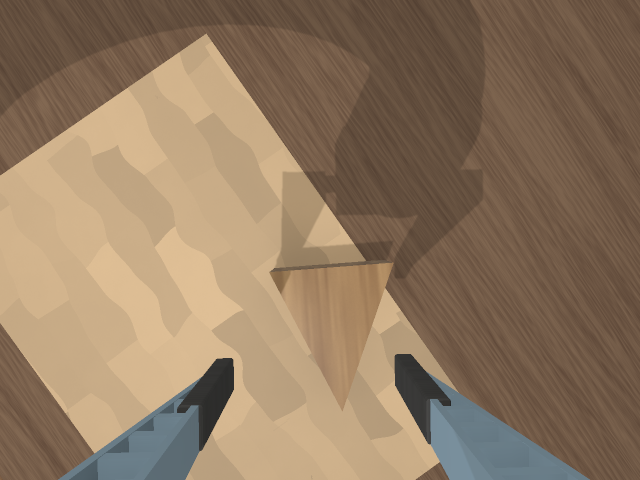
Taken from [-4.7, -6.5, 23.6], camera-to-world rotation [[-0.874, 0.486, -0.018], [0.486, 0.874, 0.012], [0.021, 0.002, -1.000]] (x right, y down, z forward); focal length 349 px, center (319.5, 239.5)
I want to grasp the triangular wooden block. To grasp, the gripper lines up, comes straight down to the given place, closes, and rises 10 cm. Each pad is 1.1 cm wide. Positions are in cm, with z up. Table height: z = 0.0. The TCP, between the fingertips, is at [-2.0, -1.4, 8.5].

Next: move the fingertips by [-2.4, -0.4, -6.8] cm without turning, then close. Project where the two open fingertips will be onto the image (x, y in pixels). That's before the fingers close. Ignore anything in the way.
[289, 308] and [399, 305]

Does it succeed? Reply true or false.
false
